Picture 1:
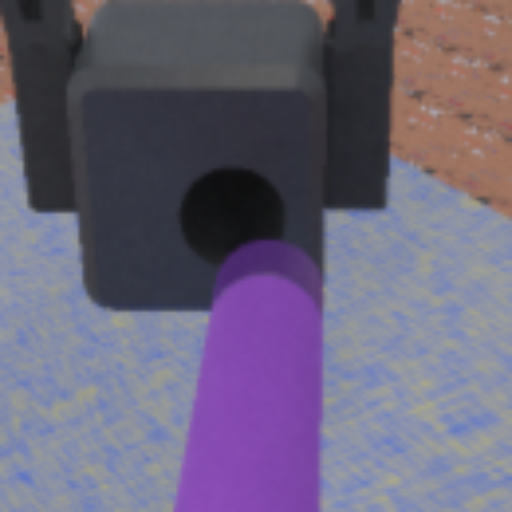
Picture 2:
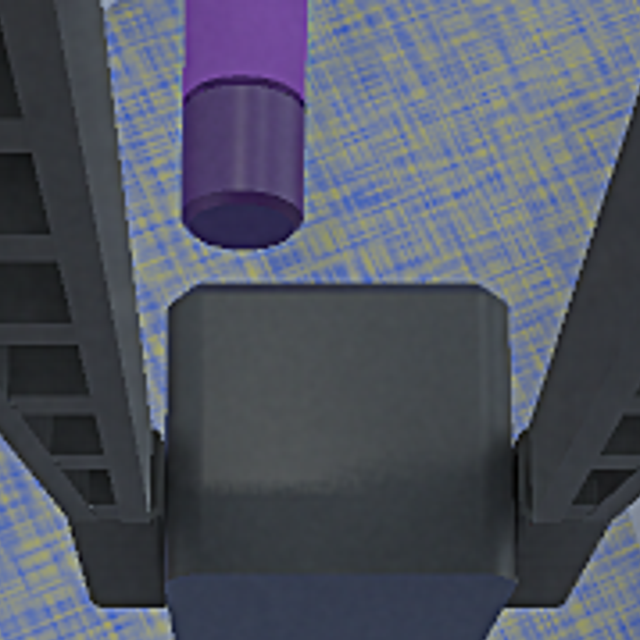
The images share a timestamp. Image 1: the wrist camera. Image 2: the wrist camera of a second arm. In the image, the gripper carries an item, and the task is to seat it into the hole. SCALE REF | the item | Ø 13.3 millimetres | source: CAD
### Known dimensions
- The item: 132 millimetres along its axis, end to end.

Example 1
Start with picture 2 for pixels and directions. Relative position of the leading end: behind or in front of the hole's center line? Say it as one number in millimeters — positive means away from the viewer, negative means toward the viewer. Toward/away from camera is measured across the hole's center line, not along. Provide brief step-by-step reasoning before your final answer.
Picture 2: leading end at [241, 227], hole at [288, 362]
Picture 1: leading end at [269, 290], hole at [232, 218]
Let g be the gap along the axis, d the offset away from picture 2's camera, and s the offset to the right in picture 2
s ≈ -5.0 mm
In picture 2 it looks 13.9 mm out along the axis: 0.91 g - 0.43 d - 0.01 s = 13.9
In picture 1 it looks 8.0 mm out along the axis: 0.4 g + 0.91 d + 0.09 s = 8.0
Solving: g = 16.2 mm, d = 2.1 mm
=> 2.1
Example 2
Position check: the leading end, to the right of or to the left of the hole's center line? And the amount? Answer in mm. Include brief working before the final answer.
Leading end at [241, 227], hole at [288, 362]
Gap along the axis ≈ 16.4 mm
Pushed straight in, it lands at [241, 371]
Its miss has a component of 47.8 px to the left
Scale that way ≈ 9.46 px/mm
Offset = 47.8 / 9.46 = 5.1 mm
=> left, 5.1 mm
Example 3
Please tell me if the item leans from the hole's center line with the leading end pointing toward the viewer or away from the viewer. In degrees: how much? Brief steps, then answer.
Leading end at [241, 227]
20 mm back along its center line: [245, 47]
If it were straight, that would be at [241, 57]
The difference has a component of 10.6 px toward the viewer
At about 5.9 px/mm, that's 10.6 / 5.9 = 1.8 mm
Its tail end leans asin(1.8 / 20) = 5° that way, so its leading end points away from the viewer
=> away, 5 degrees
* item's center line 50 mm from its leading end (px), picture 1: [250, 480]
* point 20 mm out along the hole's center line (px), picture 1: [227, 287]
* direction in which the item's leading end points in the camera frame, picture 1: [0.03, -0.55, 0.84]
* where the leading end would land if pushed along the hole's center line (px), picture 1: [271, 234]
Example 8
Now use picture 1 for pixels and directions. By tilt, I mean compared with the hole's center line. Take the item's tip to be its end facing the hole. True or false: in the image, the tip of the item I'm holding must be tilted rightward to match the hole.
False
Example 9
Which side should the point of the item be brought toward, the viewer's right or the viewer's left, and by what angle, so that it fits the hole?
The viewer's left, 2°
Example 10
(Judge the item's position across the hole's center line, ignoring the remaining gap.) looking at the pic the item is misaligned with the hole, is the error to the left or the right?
to the right
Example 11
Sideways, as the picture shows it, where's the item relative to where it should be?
Too far right
